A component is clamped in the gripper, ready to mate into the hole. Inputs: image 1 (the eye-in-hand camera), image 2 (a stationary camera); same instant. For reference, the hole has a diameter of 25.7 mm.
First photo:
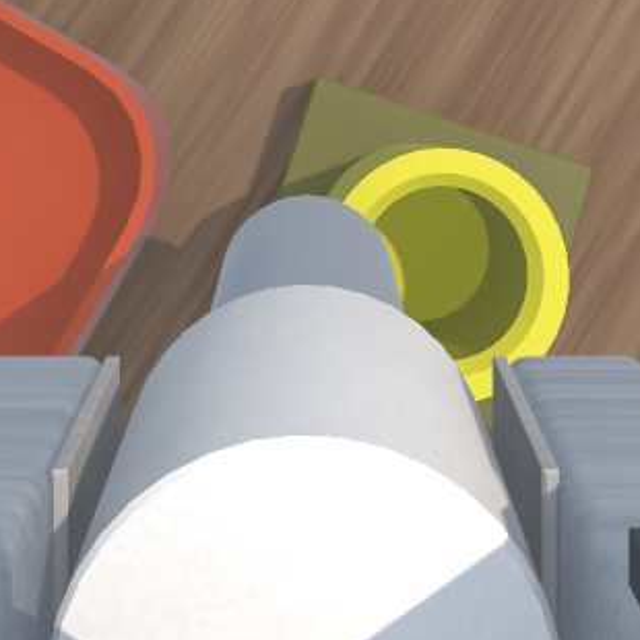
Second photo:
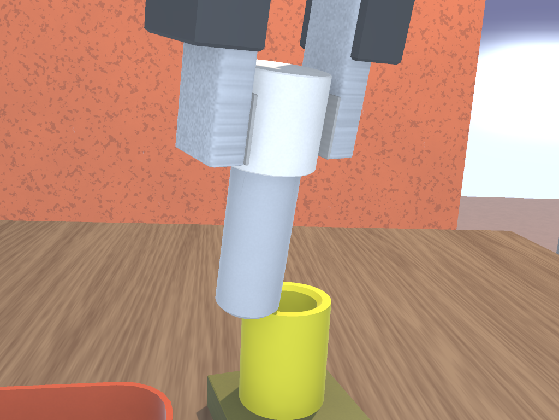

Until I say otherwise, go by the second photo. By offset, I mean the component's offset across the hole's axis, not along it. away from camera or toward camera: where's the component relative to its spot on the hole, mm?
toward camera, 13.1 mm

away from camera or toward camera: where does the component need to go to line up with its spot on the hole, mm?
away from camera, 13.1 mm

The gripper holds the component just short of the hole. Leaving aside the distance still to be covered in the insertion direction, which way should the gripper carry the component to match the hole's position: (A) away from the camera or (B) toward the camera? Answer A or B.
A

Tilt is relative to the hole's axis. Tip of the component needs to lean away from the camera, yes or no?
No

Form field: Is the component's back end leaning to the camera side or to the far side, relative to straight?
The back end leans 7.9° to the camera side.

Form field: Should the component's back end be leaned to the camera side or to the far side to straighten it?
The back end should be leaned 7.9° to the far side.

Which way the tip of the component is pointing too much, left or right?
It points too much to the left.

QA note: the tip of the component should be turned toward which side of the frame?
Right

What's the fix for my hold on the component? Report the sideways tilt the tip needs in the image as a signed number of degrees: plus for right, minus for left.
5.5°

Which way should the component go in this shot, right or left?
It should go right.
